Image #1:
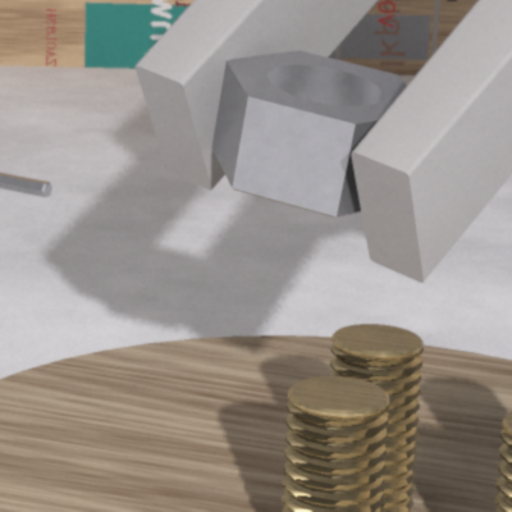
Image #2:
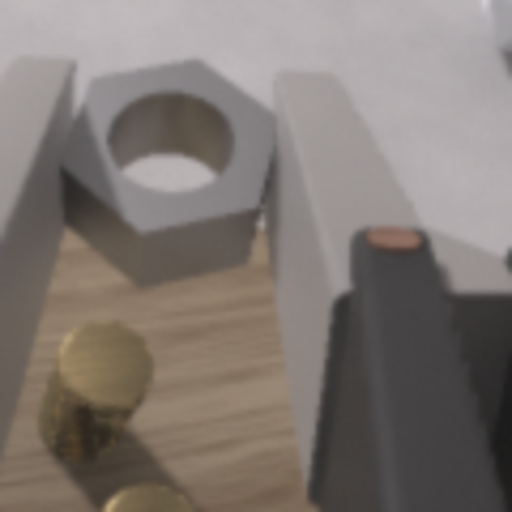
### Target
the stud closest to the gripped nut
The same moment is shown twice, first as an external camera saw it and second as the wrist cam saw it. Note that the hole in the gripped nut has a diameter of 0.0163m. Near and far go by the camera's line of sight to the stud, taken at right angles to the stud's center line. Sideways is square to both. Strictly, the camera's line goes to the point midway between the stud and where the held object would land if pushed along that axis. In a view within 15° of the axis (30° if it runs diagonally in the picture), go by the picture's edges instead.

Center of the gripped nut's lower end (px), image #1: (308, 175)
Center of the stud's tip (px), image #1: (338, 392)
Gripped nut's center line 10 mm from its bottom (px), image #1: (321, 109)
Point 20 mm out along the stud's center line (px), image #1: (345, 265)
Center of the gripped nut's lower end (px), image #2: (167, 201)
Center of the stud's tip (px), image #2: (107, 362)
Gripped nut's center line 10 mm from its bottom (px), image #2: (170, 156)
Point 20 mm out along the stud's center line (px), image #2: (132, 310)
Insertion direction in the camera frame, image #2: [-0.22, 0.63, 0.75]
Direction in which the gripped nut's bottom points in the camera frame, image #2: [-0.03, 0.69, 0.72]
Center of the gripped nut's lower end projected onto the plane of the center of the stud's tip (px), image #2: (120, 310)
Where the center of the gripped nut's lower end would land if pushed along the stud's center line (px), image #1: (296, 408)

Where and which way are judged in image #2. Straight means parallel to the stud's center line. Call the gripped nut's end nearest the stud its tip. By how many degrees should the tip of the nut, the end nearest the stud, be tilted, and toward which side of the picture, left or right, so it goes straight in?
12° to the left

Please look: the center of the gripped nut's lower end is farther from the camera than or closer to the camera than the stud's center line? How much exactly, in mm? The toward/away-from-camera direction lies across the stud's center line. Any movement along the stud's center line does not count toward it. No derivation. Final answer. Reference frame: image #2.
Farther, 9.6 mm

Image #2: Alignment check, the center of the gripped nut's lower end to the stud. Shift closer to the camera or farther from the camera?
Closer

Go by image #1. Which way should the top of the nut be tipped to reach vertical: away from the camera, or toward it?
away

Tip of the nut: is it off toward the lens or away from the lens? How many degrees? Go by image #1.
Away from the lens, 9°
